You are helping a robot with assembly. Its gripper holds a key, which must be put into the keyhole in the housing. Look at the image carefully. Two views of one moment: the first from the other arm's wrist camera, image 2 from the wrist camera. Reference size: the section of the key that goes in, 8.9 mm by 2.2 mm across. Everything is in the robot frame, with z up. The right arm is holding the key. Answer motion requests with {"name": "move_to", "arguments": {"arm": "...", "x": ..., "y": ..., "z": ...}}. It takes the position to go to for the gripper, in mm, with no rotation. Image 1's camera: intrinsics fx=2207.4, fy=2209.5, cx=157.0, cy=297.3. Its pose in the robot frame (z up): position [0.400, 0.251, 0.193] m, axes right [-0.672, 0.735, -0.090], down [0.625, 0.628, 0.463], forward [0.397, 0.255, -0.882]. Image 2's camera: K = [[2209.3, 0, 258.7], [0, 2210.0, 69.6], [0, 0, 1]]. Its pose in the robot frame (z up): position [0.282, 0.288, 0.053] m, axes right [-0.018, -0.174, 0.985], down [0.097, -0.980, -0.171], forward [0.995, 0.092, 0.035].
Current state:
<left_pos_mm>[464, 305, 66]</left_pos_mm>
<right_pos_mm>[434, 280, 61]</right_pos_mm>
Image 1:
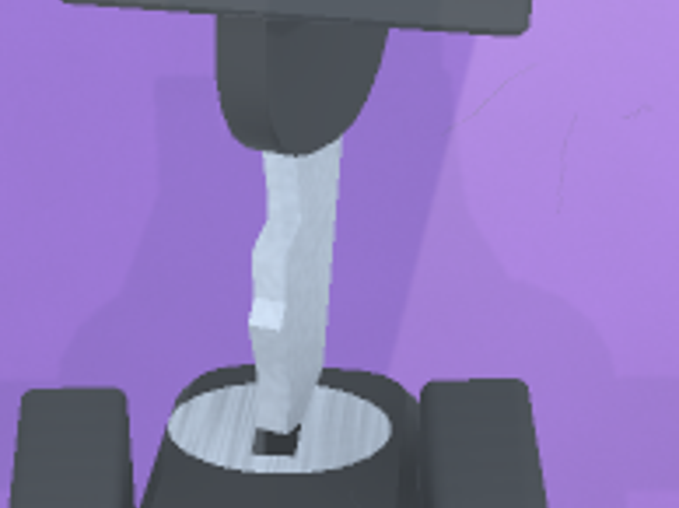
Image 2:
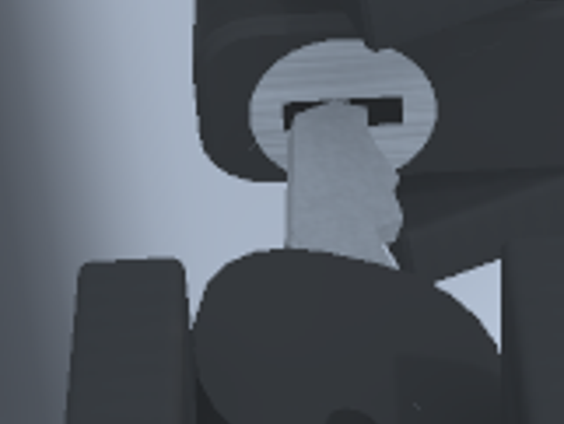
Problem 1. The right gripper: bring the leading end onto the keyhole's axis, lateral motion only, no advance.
{"name": "move_to", "arguments": {"arm": "right", "x": 434, "y": 280, "z": 61}}

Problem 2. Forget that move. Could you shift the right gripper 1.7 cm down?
{"name": "move_to", "arguments": {"arm": "right", "x": 434, "y": 280, "z": 44}}
